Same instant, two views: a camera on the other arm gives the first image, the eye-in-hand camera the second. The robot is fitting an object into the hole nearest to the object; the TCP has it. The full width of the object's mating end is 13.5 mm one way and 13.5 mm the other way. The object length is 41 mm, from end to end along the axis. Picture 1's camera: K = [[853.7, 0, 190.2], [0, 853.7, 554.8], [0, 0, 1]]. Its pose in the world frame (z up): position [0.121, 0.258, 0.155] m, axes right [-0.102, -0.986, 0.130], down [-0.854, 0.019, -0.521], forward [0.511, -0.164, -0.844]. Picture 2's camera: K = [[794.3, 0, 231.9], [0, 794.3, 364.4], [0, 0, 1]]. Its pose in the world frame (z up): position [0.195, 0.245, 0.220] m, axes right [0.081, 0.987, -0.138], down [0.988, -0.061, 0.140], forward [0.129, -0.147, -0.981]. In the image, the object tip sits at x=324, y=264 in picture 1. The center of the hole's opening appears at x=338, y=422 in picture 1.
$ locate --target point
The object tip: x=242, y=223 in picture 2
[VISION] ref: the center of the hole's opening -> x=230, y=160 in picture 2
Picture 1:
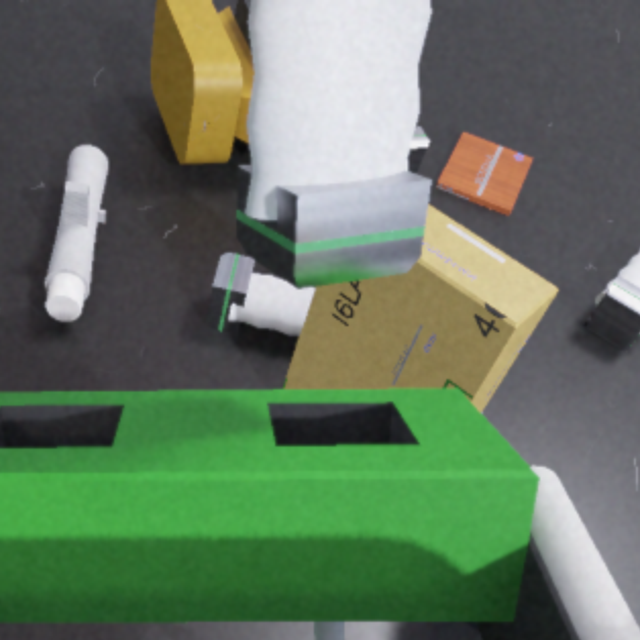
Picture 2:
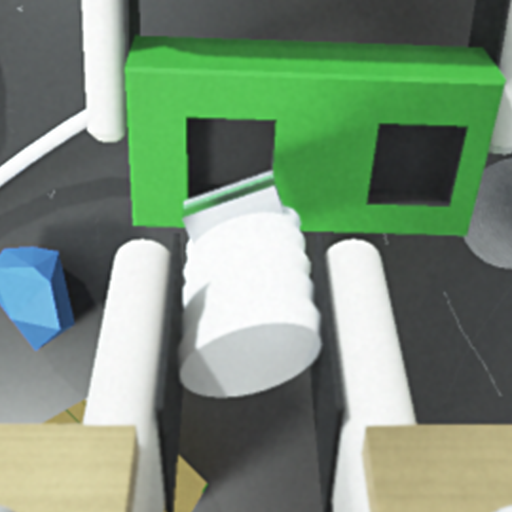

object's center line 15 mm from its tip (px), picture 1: x=335, y=97
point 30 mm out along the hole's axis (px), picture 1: x=359, y=105
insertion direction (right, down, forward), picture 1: [0.01, 0.89, 0.46]
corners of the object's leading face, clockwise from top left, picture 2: x=192, y=200, x=267, y=174, x=291, y=245, x=219, y=269
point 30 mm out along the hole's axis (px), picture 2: x=228, y=256
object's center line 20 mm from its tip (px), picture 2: x=245, y=279
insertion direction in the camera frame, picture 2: [0.00, -0.63, 0.77]
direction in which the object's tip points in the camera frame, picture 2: [-0.01, -0.51, 0.86]
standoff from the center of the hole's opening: 16 mm
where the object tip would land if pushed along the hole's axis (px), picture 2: x=241, y=176
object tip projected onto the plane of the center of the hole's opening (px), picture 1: x=316, y=414
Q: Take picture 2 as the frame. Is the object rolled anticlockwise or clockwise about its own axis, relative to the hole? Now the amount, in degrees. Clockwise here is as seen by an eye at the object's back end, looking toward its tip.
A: 21 degrees anticlockwise
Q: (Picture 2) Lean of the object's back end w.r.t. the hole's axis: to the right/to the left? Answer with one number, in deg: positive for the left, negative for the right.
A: -1
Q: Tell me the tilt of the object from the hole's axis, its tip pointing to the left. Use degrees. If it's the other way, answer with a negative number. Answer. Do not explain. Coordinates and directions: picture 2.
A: 1
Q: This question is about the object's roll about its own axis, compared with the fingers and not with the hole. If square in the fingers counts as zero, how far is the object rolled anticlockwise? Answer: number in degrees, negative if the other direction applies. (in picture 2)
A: 19
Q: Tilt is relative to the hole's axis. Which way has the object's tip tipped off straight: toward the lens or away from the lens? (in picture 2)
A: Away from the lens, by 8°.
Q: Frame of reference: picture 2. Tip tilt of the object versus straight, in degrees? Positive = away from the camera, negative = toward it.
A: +8°
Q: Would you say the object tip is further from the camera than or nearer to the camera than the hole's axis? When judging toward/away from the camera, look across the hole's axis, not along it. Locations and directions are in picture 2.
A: further
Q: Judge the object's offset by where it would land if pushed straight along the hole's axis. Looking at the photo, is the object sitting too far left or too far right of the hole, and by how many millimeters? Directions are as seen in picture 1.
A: Too far left, 2 mm
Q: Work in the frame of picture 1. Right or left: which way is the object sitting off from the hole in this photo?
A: left
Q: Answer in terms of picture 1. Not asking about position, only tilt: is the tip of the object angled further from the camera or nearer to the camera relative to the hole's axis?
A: further
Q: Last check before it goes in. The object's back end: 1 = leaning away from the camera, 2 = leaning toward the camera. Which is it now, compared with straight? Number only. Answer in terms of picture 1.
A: 2
